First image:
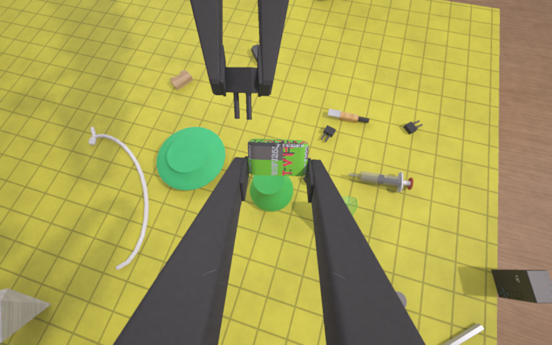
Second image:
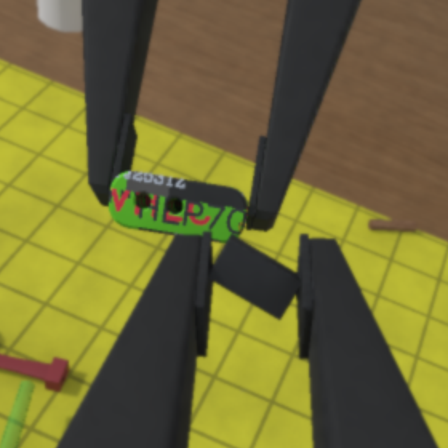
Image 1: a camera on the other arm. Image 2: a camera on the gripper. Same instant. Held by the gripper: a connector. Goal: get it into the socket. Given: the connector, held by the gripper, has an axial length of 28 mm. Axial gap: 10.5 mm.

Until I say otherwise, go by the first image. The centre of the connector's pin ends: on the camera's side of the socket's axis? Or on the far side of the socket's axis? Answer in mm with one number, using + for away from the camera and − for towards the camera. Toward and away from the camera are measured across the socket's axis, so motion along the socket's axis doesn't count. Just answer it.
11.4
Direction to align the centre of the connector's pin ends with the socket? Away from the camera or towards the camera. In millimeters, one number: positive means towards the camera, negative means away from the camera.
11.4
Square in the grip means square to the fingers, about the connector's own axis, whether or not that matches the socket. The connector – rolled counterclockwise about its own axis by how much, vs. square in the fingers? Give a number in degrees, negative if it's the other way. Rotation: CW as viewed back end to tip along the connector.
-29
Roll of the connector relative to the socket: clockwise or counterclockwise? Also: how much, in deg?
Clockwise, 22°
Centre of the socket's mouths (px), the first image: [286, 142]
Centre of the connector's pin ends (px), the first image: [243, 119]
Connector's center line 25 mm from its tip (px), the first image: [241, 72]
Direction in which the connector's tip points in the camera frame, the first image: [-0.02, 0.93, 0.37]
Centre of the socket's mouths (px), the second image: [159, 203]
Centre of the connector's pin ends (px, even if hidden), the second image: [254, 263]
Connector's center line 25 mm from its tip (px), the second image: [255, 278]
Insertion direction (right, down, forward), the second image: [-0.03, -0.17, 0.99]
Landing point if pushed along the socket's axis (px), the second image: [254, 259]
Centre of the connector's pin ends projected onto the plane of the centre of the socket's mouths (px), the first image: [243, 136]
